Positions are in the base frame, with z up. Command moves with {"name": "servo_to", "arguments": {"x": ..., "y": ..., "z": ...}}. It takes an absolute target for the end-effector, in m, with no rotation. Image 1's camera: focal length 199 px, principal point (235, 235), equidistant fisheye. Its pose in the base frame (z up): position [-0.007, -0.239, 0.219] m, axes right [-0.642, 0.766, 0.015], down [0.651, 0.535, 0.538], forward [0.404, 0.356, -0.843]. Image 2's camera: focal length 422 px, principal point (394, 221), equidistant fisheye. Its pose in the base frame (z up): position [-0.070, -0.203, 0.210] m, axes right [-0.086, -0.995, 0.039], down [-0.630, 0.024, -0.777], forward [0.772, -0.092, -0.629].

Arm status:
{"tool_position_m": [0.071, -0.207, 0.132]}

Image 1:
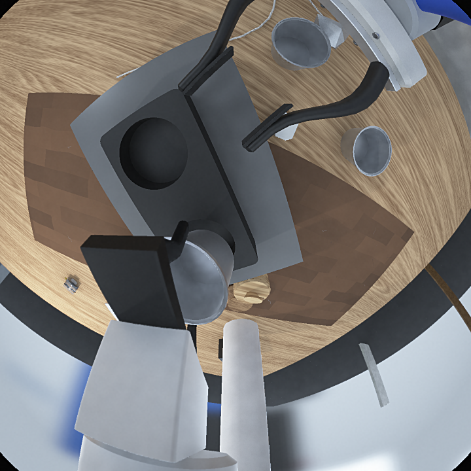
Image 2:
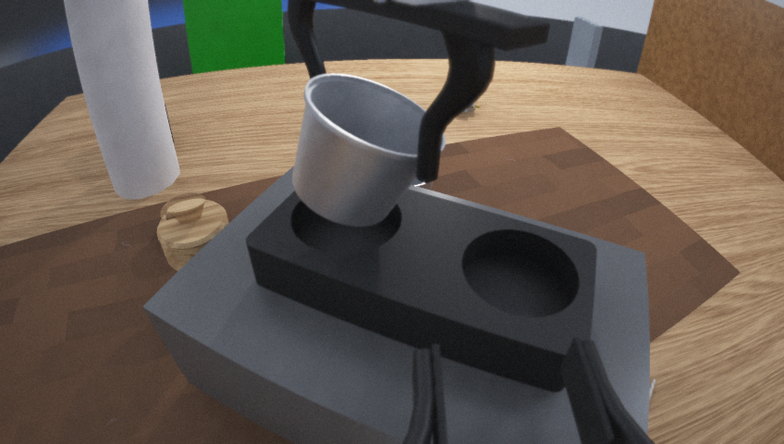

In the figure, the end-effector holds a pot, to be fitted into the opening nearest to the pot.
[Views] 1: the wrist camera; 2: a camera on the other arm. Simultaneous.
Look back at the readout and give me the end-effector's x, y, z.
[0.071, -0.207, 0.132]
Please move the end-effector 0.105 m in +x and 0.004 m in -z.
{"name": "servo_to", "arguments": {"x": 0.176, "y": -0.207, "z": 0.128}}
